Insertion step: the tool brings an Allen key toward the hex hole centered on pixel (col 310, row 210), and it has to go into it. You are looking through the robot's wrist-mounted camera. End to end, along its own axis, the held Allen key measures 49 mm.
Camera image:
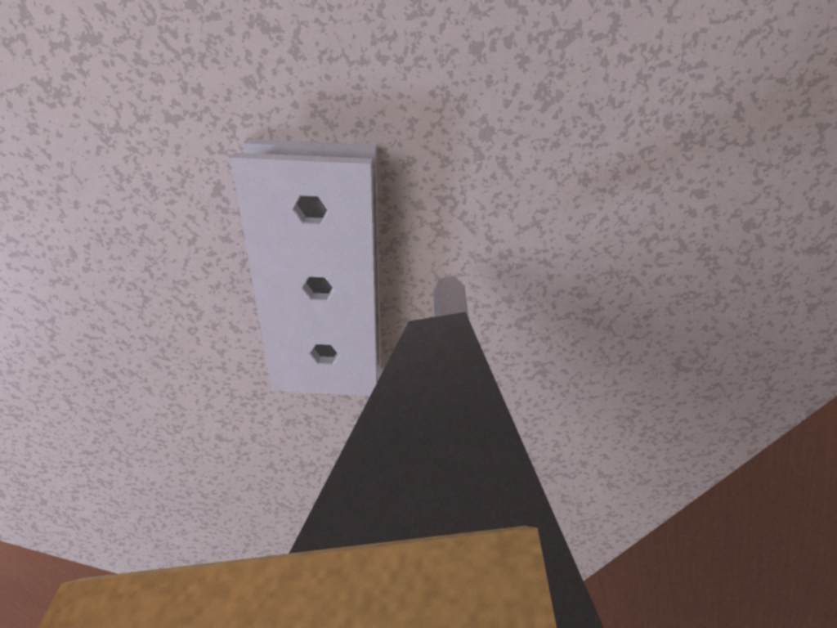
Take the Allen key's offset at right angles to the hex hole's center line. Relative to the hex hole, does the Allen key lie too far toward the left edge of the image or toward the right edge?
It lies too far toward the right edge.
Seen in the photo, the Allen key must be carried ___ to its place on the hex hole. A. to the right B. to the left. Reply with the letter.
B
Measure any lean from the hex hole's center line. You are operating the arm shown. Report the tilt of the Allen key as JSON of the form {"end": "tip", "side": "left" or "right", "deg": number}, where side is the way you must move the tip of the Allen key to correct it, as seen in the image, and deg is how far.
{"end": "tip", "side": "right", "deg": 2.7}
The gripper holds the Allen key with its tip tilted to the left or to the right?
The tip is tilted to the left.
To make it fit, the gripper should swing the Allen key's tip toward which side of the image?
Right
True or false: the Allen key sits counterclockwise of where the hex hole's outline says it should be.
True.
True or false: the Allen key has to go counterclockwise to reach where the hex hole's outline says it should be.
False.
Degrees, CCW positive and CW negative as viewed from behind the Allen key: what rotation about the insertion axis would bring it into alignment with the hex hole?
-12.9°
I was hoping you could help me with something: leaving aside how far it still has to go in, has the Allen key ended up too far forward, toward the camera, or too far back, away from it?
back
